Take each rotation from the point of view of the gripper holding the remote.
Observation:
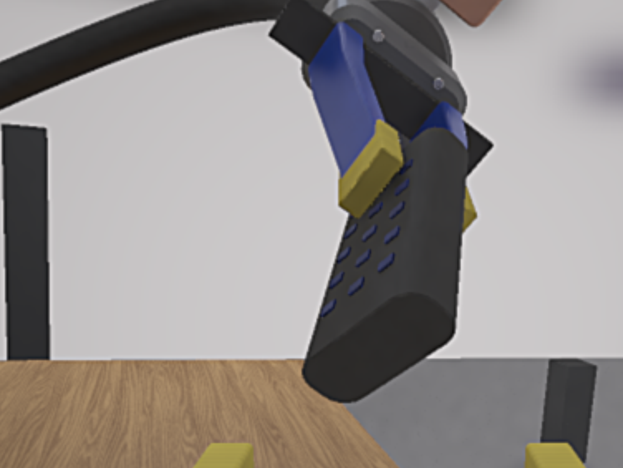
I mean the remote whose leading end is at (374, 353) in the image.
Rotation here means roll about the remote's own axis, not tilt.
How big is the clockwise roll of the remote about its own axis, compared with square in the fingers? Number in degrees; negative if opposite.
-6
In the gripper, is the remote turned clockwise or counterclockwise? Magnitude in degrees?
6° counterclockwise
